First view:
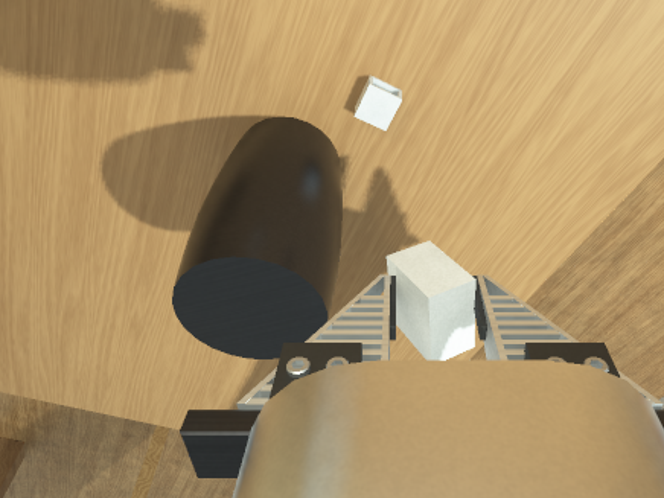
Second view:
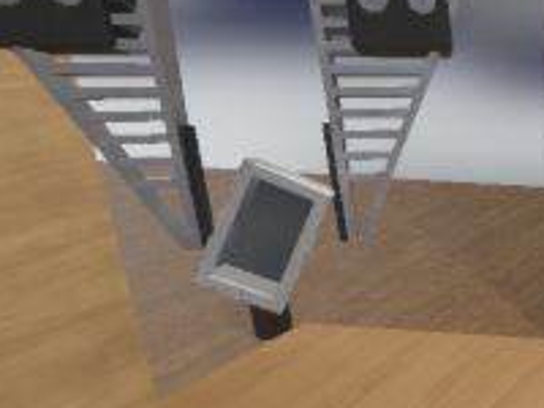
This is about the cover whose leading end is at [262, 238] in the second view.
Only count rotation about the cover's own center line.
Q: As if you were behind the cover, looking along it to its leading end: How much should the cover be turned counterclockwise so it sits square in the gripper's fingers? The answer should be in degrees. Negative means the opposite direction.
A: -28
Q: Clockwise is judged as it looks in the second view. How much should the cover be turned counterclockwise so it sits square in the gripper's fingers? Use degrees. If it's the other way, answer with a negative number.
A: 28
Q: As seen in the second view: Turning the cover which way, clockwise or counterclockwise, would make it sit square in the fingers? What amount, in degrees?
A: Counterclockwise, 28°
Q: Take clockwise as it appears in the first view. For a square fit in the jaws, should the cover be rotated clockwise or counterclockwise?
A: Clockwise
